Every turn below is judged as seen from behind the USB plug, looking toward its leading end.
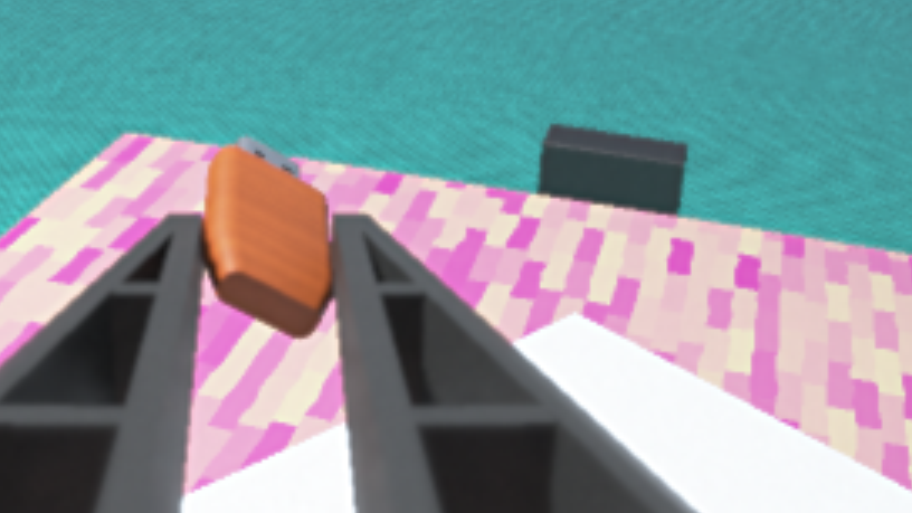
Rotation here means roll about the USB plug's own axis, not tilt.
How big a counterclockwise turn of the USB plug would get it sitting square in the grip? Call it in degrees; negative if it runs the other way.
31
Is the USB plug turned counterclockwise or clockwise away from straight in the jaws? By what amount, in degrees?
clockwise, 31°
